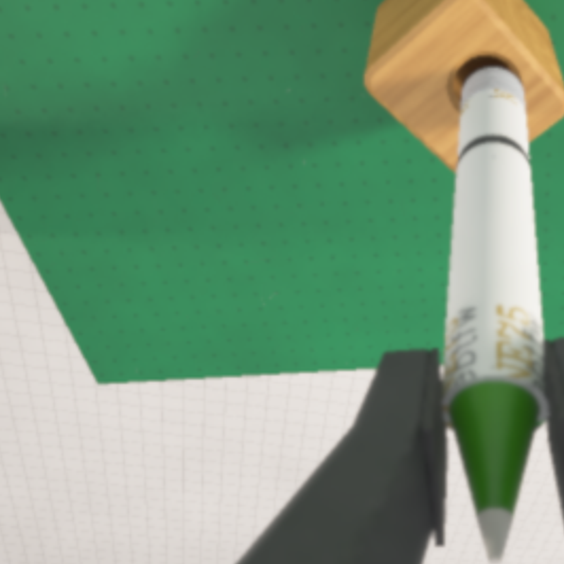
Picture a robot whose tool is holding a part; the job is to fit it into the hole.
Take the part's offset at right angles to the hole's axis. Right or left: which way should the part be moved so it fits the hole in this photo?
left
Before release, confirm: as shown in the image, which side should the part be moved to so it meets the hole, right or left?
Left
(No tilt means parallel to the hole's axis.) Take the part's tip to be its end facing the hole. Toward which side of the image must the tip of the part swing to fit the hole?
Left
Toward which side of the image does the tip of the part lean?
Right
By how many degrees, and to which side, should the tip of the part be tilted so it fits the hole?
3° to the left
